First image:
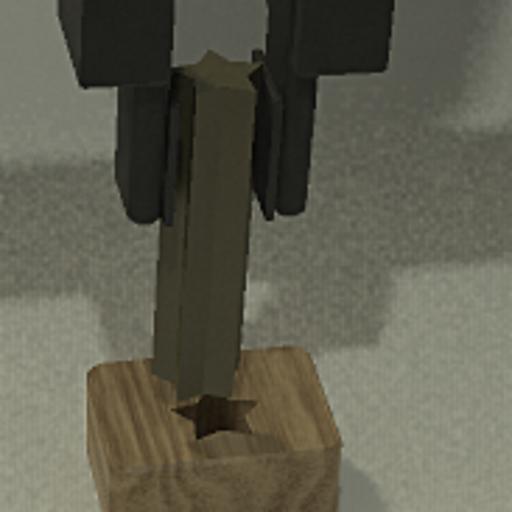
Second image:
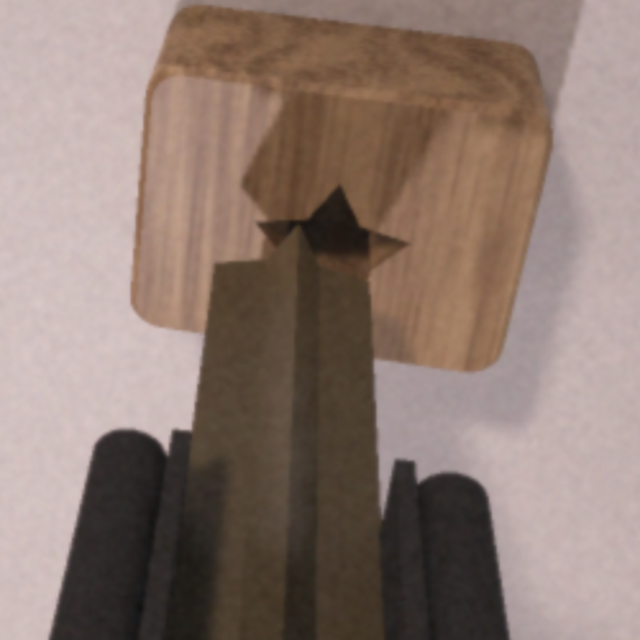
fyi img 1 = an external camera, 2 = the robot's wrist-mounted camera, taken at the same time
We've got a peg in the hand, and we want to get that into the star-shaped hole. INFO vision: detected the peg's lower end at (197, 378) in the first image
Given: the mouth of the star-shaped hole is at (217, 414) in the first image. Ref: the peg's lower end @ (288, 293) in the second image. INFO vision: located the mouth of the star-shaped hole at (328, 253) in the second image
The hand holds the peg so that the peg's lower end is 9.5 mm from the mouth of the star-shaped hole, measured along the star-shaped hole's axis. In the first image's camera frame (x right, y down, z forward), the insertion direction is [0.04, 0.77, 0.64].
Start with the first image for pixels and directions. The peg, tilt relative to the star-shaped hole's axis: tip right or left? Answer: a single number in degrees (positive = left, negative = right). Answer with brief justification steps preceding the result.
Tip at (197, 378)
50 mm back along its center line: (212, 161)
If it were straight, that would be at (204, 165)
The difference has a component of 8.0 px right
At about 5.27 px/mm, that's 8.0 / 5.27 = 1.5 mm
Its rear end leans asin(1.5 / 50) = 2° that way, so its tip points left
Answer: 2

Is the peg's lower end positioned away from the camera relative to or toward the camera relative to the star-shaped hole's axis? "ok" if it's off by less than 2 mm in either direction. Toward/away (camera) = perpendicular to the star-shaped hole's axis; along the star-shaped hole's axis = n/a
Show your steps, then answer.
The first image: tip at (197, 378), star-shaped hole at (217, 414)
The second image: tip at (288, 293), star-shaped hole at (328, 253)
Let g be the gap along the axis, d the offset away from the first image's camera, and s the offset to the right in the first image
s ≈ -4.2 mm
In the first image it looks 7.0 mm out along the axis: 0.8 g + 0.59 d = 7.0
In the second image it looks 5.0 mm out along the axis: 0.53 g - 0.82 d + 0.23 s = 5.0
Solving: g = 9.6 mm, d = -1.1 mm
Answer: ok

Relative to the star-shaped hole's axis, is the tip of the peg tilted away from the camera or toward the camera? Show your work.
If it were straight, the peg would be seen about 54° from end-on
It's seen about 56° from end-on
Its rear end leans 56 - 54 = 2° away from the camera, so its tip points toward the camera
Answer: toward
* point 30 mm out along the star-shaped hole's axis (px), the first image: (221, 291)
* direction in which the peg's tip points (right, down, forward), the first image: [0.00, 0.78, 0.62]
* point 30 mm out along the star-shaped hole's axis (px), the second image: (317, 406)
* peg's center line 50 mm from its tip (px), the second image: (273, 608)
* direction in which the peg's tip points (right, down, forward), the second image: [0.13, -0.47, 0.87]
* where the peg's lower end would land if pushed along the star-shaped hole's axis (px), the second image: (293, 250)
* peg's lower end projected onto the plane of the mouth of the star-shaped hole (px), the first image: (196, 416)
